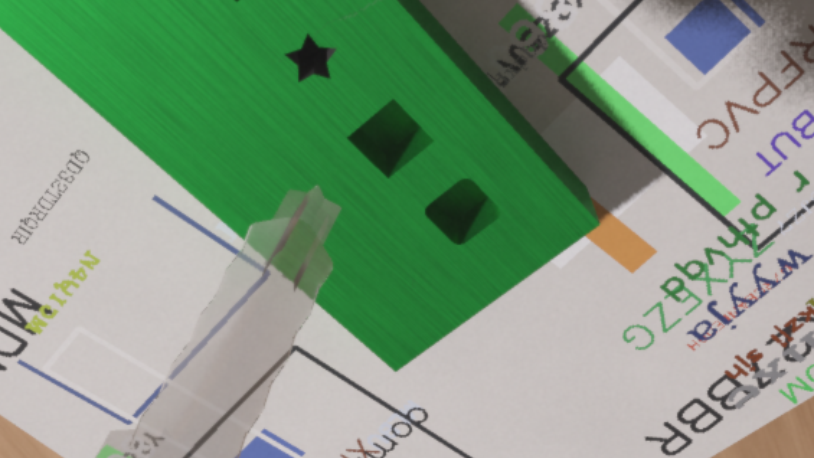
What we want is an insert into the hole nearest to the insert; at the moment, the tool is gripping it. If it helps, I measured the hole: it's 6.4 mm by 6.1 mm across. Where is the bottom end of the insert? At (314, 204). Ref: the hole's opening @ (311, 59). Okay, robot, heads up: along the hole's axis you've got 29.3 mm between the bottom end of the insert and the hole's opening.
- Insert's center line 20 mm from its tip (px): (238, 347)
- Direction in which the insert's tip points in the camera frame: [0.31, -0.73, 0.61]
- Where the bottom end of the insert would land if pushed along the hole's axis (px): (317, 83)
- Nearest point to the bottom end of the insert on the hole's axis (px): (307, 177)
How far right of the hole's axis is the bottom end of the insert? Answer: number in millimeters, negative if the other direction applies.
+0.8
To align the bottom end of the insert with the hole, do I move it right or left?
Left
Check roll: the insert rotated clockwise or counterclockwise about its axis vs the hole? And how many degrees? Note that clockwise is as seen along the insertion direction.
17° clockwise
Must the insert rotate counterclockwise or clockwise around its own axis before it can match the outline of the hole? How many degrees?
17° counterclockwise
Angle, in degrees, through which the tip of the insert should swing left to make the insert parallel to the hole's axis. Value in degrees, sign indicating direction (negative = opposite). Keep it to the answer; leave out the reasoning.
+19
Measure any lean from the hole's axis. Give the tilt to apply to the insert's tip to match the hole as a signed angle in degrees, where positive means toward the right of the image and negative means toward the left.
-19°
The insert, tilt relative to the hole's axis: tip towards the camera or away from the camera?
Towards
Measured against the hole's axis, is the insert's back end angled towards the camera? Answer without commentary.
No
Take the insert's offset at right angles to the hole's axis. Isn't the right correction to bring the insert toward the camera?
Yes
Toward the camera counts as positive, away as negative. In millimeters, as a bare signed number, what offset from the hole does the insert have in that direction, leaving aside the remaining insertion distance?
-3.0
